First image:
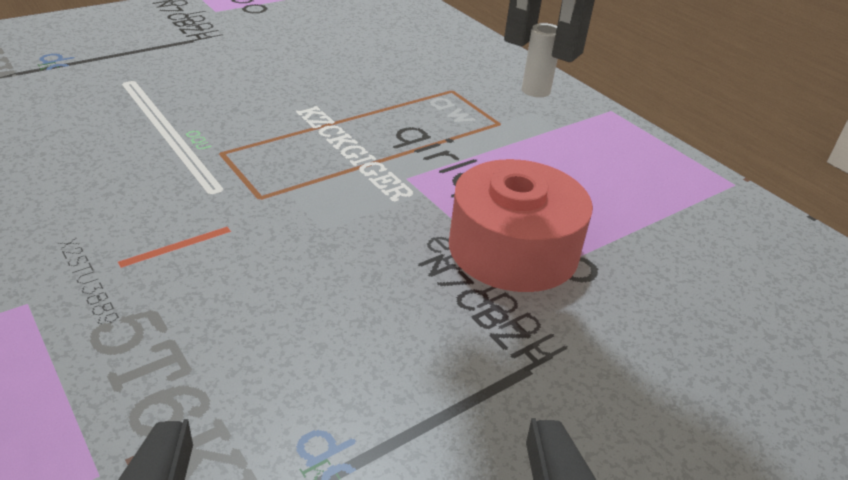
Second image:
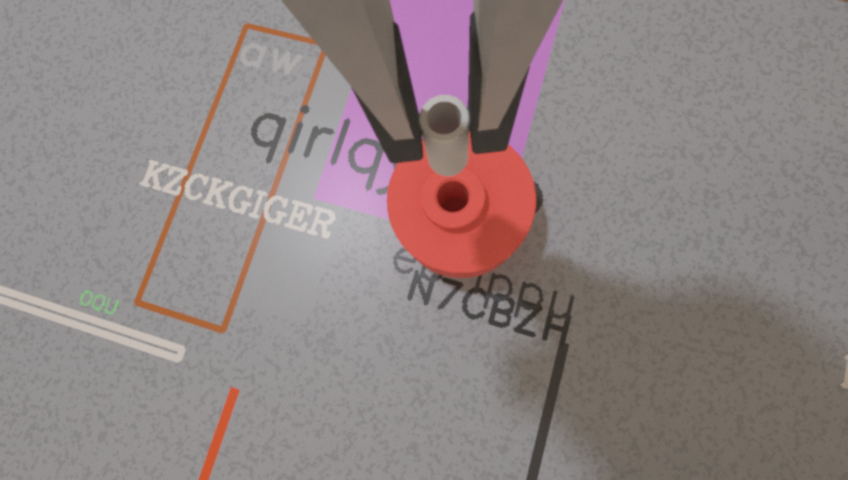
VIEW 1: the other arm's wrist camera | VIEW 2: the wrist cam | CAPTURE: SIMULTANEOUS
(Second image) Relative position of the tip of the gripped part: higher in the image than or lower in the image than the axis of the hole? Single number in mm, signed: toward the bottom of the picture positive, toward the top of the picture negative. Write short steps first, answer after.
Tip at (448, 156), hole at (452, 195)
Gap along the axis ≈ 44.5 mm
Pushed straight in, it lands at (452, 196)
Its miss has a component of 0.6 px toward the bottom of the picture
Scale that way ≈ 2.47 px/mm
Offset = 0.6 / 2.47 = 0.2 mm
Final answer: 0.2
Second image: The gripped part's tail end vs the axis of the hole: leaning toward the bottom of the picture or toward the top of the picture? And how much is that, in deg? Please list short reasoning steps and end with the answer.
Tip at (448, 156)
20 mm back along its center line: (445, 127)
If it were straight, that would be at (445, 127)
The difference has a component of 0.1 px toward the bottom of the picture
At about 3.9 px/mm, that's 0.1 / 3.9 = 0.0 mm
Its tail end leans asin(0.0 / 20) = 0° that way
Final answer: 0 degrees
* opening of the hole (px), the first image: (519, 182)
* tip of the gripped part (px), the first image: (536, 90)
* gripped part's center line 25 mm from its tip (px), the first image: (547, 30)
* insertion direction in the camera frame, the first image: [-0.08, 0.78, 0.62]
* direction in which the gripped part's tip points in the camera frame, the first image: [-0.07, 0.78, 0.62]
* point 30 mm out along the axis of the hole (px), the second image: (450, 171)
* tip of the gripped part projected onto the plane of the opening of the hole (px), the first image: (518, 182)
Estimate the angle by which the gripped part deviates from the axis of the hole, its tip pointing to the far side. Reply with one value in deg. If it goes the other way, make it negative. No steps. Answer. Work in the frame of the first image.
0
